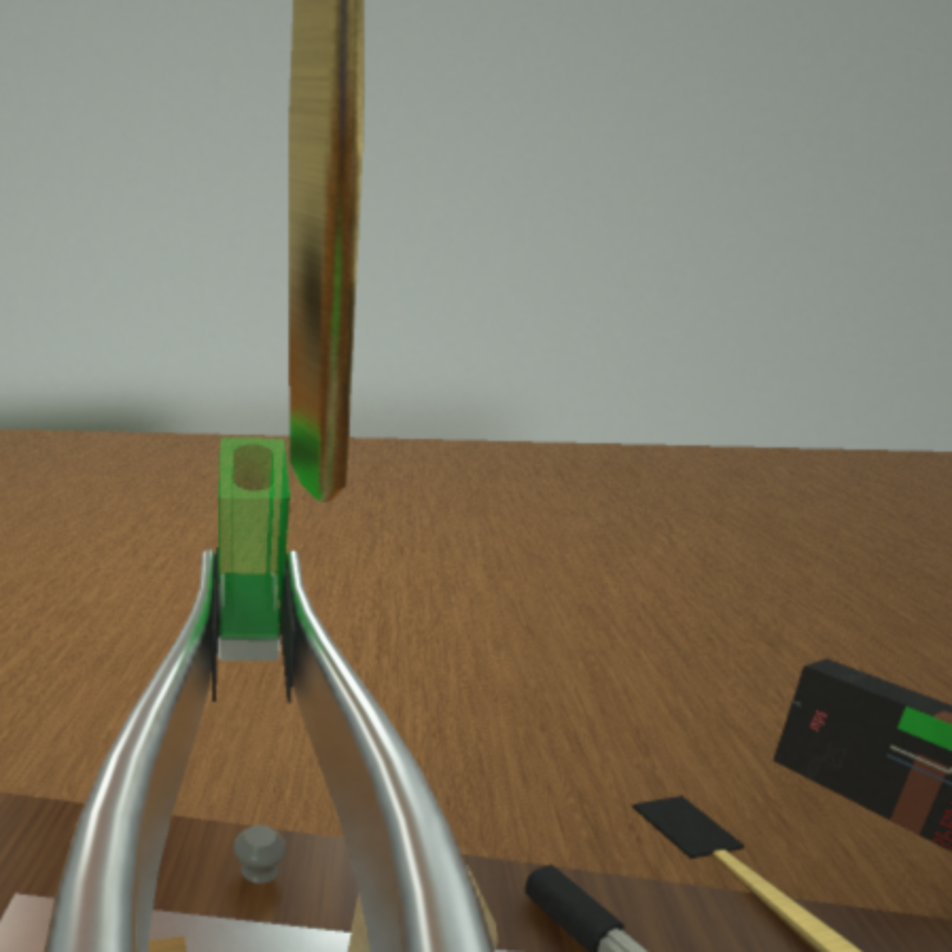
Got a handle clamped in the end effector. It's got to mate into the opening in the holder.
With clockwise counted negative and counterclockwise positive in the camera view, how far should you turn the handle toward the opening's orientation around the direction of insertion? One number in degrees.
-23°
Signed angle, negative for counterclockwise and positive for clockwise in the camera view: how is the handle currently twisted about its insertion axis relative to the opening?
-23°
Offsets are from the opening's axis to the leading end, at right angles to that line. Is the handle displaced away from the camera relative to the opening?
No
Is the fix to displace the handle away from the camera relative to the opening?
Yes
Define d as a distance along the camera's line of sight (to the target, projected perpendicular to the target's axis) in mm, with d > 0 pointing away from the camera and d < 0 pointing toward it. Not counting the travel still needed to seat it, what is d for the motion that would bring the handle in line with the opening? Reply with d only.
8.8
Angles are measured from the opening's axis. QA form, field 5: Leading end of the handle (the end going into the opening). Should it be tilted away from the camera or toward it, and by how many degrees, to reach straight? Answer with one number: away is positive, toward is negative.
2°
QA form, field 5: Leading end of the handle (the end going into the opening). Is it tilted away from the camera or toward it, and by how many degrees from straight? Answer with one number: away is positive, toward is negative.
-2°
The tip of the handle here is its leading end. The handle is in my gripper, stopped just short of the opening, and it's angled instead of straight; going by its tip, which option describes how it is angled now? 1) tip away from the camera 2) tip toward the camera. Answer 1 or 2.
2
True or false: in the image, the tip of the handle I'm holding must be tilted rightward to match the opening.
False
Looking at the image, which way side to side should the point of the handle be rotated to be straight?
Left
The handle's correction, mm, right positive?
-12.8 mm
